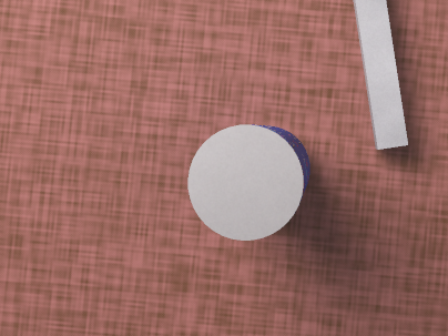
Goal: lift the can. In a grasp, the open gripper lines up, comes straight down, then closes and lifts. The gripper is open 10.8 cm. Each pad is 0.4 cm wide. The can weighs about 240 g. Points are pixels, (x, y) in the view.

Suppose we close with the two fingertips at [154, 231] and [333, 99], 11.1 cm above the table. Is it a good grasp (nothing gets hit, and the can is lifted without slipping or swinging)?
Yes
